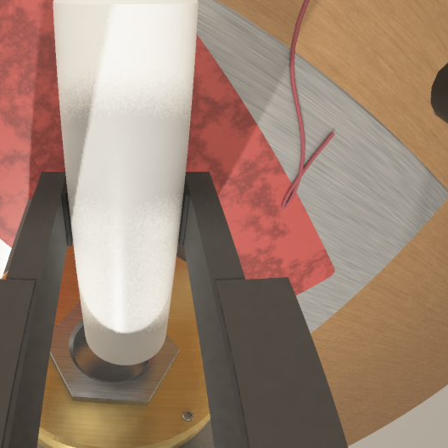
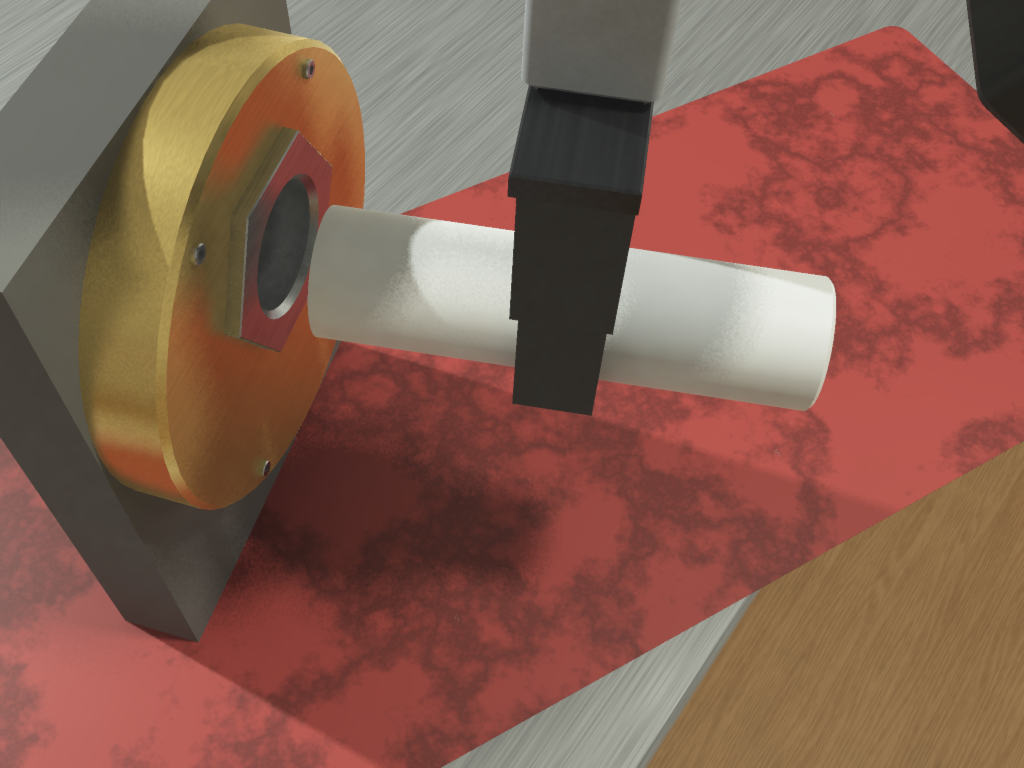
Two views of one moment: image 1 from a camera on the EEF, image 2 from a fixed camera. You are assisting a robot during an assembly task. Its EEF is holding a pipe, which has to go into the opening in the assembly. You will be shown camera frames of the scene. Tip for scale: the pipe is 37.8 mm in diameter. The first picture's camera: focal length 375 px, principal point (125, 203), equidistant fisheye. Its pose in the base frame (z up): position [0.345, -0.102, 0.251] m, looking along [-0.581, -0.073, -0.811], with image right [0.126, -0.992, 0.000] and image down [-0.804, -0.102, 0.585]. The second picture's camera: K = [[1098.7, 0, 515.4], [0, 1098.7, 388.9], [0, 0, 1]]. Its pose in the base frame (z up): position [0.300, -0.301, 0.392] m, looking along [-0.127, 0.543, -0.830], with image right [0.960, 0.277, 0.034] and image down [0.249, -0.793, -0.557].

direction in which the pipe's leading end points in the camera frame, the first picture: [0.00, 0.81, 0.58]
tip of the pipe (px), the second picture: (326, 271)
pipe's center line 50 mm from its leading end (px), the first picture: (125, 253)
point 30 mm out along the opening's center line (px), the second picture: (388, 271)
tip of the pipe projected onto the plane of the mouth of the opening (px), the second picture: (283, 260)

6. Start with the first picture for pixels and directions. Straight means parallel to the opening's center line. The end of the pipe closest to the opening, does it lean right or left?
It leans right.

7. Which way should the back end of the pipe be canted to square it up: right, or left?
It should be canted right.
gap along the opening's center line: 13.2 mm
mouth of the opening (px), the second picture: (289, 247)
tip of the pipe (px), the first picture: (125, 330)
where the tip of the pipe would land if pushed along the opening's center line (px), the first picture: (122, 345)
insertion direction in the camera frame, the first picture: [-0.13, 0.80, 0.58]

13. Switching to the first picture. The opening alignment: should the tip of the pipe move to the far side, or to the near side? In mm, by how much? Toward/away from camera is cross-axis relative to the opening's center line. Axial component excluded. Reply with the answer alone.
near side, 1.3 mm

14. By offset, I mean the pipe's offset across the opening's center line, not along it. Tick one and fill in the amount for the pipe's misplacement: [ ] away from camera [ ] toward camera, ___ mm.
Away from camera, 1.3 mm
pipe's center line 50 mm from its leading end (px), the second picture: (500, 297)
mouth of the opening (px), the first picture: (112, 345)

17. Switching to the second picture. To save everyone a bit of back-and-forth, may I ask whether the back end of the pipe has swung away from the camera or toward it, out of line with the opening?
Away

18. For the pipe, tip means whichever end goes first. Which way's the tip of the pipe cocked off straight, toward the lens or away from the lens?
Toward

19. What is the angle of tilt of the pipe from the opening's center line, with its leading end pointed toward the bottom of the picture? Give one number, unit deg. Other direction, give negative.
6

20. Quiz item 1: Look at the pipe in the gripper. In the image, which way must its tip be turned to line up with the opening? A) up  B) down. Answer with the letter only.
A
